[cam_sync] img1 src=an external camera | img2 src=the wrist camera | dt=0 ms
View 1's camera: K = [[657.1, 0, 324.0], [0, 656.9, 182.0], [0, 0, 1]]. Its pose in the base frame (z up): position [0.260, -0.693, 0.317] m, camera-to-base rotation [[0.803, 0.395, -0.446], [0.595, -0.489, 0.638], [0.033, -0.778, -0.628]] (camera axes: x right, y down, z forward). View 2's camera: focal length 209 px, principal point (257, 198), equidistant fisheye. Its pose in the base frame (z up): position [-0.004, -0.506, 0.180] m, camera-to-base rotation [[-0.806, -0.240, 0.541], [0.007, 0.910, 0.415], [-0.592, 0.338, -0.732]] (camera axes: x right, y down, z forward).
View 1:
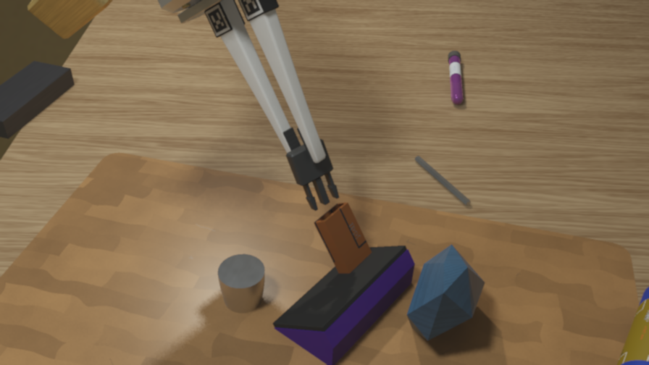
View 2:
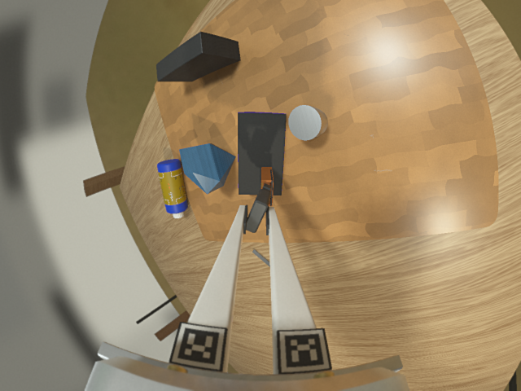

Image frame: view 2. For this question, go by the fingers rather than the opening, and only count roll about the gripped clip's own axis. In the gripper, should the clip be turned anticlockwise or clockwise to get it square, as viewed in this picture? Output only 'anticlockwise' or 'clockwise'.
anticlockwise

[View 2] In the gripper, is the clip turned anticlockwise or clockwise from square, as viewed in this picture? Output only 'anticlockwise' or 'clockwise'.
clockwise

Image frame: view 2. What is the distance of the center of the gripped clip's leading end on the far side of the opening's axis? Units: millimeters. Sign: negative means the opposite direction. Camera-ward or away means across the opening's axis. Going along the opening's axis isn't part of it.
-3

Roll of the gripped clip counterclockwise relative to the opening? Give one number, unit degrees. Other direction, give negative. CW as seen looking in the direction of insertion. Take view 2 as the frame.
-20

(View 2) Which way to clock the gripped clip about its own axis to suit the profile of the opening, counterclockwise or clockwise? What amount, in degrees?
20 deg counterclockwise
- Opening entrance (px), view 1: (330, 212)
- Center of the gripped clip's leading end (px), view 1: (325, 203)
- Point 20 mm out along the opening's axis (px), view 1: (317, 184)
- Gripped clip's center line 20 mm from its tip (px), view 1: (314, 174)
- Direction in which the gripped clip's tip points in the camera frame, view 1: [0.32, 0.87, 0.37]
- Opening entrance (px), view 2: (267, 193)
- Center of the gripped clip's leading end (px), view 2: (264, 194)
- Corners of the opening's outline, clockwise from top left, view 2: (263, 181), (271, 182), (270, 204), (262, 204)
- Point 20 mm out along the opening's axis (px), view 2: (267, 204)
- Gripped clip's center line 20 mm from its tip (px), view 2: (259, 205)
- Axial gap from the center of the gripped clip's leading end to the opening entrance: 8 mm
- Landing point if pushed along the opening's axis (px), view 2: (263, 190)
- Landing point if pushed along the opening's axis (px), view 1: (330, 214)
